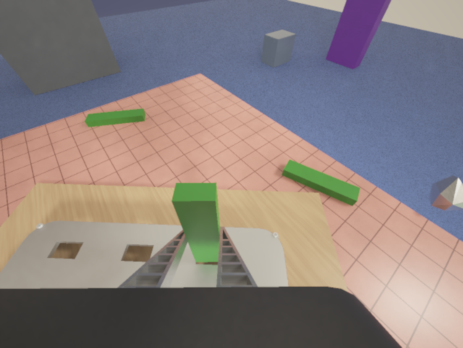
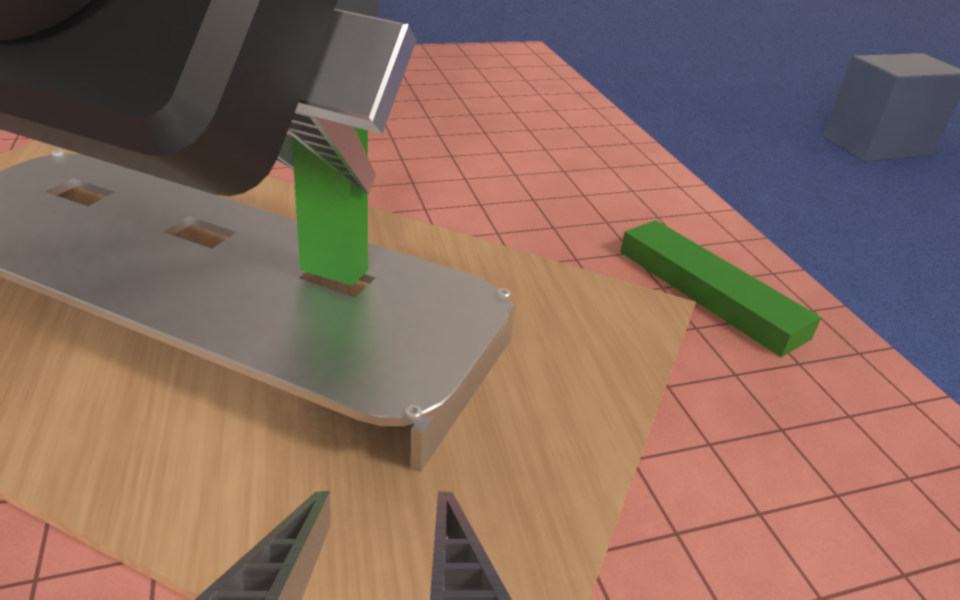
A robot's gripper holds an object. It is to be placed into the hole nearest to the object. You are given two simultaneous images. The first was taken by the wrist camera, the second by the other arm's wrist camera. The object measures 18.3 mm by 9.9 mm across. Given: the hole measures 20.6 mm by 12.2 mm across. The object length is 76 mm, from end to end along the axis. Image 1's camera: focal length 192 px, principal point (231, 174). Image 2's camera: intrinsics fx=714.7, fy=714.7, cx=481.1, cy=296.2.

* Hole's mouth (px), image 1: (210, 255)
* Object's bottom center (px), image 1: (209, 254)
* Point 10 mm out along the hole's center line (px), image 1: (209, 251)
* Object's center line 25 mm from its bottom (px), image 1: (205, 240)
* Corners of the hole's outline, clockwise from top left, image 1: (198, 246), (225, 247), (224, 265), (195, 264)
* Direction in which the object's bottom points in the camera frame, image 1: [-0.01, 0.67, 0.74]
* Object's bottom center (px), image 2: (334, 270)
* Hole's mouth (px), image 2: (337, 277)
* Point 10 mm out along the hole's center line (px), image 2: (335, 250)
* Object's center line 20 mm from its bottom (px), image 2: (332, 212)
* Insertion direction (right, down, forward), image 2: [-0.07, 0.81, 0.59]
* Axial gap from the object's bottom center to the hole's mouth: 2.5 mm
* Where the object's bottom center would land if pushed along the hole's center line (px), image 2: (334, 277)
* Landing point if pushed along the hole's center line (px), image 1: (209, 255)
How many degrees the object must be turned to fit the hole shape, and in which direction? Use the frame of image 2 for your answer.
2.8° clockwise
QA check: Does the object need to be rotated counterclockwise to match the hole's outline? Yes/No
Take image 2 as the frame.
No
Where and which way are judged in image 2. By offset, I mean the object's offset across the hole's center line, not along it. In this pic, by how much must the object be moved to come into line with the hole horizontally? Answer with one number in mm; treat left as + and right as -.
-0.8 mm
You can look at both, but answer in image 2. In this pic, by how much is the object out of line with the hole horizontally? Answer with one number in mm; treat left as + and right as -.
+0.8 mm
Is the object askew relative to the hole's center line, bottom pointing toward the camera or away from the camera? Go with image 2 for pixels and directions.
Toward
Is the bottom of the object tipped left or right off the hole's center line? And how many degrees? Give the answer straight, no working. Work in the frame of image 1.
0.9° left
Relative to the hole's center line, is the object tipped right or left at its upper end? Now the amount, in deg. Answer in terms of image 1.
0.9° right
